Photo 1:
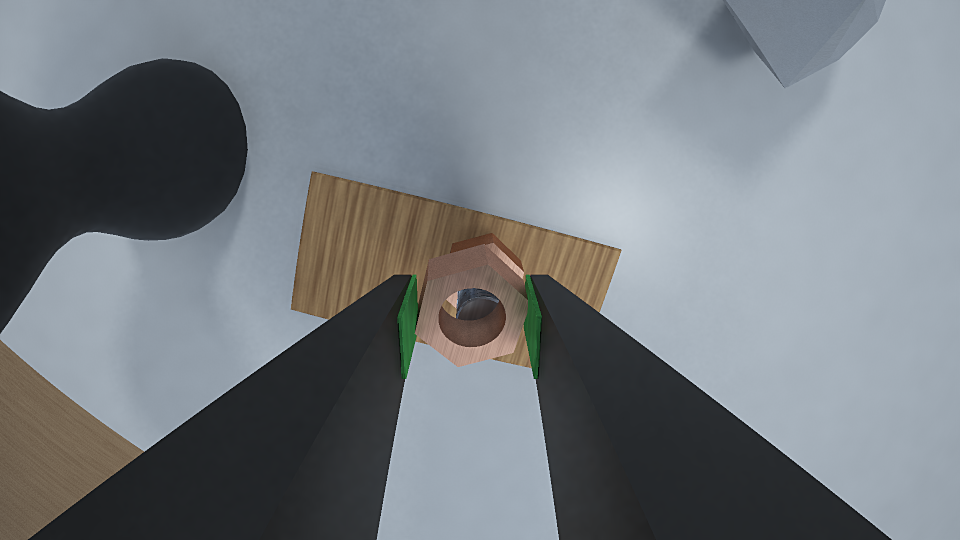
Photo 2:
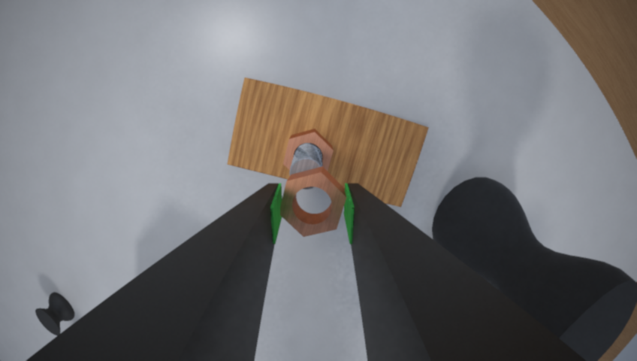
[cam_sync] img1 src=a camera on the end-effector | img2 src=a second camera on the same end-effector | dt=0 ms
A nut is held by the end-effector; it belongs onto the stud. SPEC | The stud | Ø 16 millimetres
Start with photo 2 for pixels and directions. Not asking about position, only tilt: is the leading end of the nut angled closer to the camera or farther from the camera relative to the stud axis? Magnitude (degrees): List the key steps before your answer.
If it were straight, the nut would be seen about 22° from end-on
It's seen about 17° from end-on
Its back end leans 22 - 17 = 5° closer to the camera, so its leading end points farther from the camera
Answer: Farther, 5°

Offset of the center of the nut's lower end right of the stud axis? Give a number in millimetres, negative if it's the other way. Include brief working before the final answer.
Leading end at (314, 196), stud at (306, 174)
Gap along the axis ≈ 3.0 mm
Pushed straight on, it lands at (314, 194)
Its miss has a component of 9.3 px right
Scale that way ≈ 2.15 px/mm
Offset = 9.3 / 2.15 = 4.3 mm
Answer: 4.3

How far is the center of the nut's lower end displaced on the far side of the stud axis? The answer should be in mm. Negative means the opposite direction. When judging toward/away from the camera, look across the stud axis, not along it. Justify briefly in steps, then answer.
Photo 2: leading end at (314, 196), stud at (306, 174)
Photo 1: leading end at (469, 293), stud at (483, 323)
Let g be the gap along the axis, d the offset away from photo 2's camera, and s the offset to the right in photo 2
s ≈ 4.3 mm
In photo 2 it looks 9.9 mm out along the axis: 0.3 g + 0.95 d - 0.05 s = 9.9
In photo 1 it looks -7.9 mm out along the axis: 0.42 g - 0.91 d - 0.08 s = -7.9
Solving: g = 3.0 mm, d = 9.7 mm
Answer: 9.7
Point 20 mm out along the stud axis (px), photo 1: (484, 356)
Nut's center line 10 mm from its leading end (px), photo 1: (471, 311)
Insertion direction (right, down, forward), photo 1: [0.00, -0.32, 0.95]
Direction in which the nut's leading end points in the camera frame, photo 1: [-0.06, -0.41, 0.91]
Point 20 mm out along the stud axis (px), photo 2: (304, 189)
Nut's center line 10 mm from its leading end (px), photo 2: (312, 203)
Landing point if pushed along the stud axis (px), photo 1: (469, 289)
